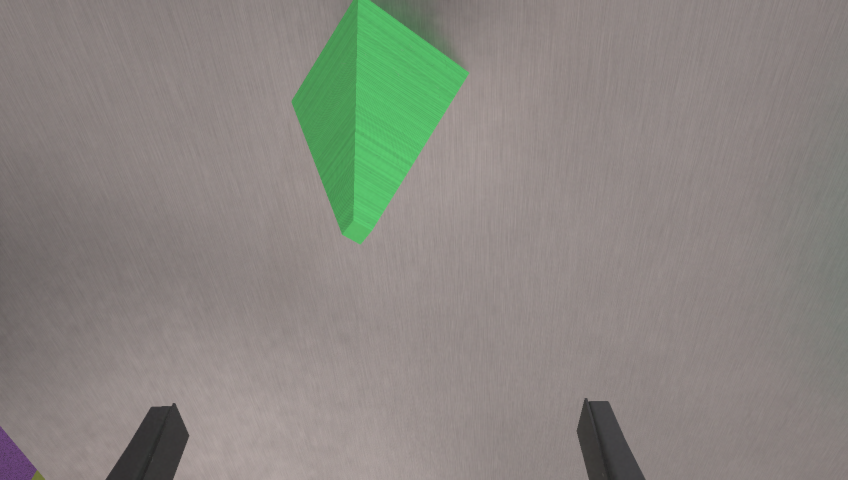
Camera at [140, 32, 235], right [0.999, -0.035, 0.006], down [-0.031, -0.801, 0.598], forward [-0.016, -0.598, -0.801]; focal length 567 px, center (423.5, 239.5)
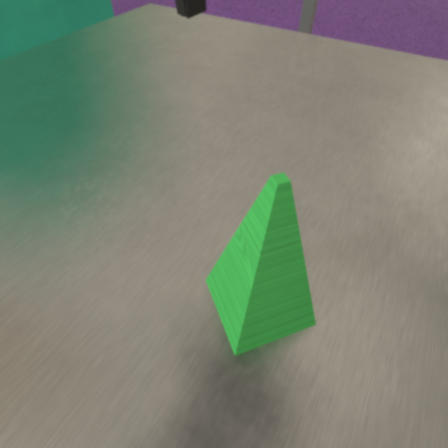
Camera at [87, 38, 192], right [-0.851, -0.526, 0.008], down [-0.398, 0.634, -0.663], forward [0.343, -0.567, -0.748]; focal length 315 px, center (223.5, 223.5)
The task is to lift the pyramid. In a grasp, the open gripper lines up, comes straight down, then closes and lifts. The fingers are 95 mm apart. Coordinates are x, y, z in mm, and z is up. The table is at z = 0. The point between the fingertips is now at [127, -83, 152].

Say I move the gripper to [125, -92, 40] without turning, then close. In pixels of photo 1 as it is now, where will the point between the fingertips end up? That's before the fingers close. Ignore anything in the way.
[395, 198]

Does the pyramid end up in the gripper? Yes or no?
No

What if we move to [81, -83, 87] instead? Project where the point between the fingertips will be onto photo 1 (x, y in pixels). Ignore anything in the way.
[254, 254]

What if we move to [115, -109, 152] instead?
[343, 477]

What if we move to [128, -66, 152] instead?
[382, 370]

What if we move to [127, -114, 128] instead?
[393, 412]

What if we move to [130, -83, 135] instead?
[398, 361]

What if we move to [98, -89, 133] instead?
[283, 374]
